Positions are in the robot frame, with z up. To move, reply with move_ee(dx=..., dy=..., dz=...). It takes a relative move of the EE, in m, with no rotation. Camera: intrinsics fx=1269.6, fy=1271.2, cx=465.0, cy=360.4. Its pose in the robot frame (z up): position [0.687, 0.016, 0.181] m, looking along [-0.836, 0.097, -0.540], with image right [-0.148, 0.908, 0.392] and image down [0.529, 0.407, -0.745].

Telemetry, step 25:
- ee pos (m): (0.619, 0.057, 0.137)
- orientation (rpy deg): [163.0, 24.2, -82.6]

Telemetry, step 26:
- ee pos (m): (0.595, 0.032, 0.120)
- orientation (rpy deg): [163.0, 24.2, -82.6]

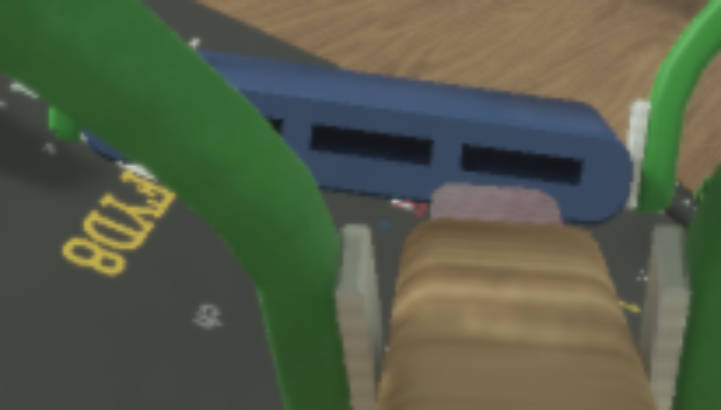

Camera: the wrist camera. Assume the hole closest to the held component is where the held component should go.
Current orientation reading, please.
[163.0, 24.2, -82.6]
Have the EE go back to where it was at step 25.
move_ee(dx=0.024, dy=0.025, dz=0.017)
